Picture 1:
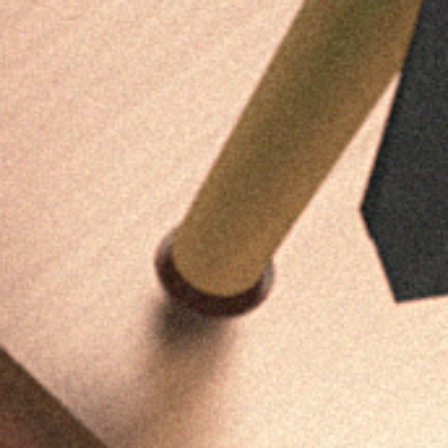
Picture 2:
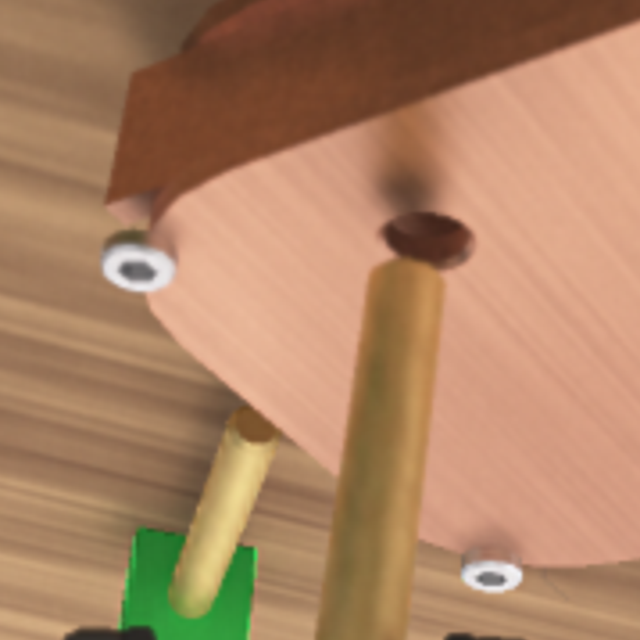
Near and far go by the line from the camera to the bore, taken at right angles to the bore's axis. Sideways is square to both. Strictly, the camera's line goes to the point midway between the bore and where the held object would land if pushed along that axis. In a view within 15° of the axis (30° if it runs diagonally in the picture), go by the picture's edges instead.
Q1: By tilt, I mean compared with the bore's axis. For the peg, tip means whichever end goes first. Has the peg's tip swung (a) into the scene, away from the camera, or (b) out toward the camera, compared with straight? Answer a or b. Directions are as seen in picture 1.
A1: a

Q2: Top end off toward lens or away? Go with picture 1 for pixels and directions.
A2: toward

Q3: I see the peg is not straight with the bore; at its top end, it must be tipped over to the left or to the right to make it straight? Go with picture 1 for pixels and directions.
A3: It must be tipped to the left.

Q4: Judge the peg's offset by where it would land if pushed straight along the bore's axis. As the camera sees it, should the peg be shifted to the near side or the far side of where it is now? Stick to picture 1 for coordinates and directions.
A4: the far side
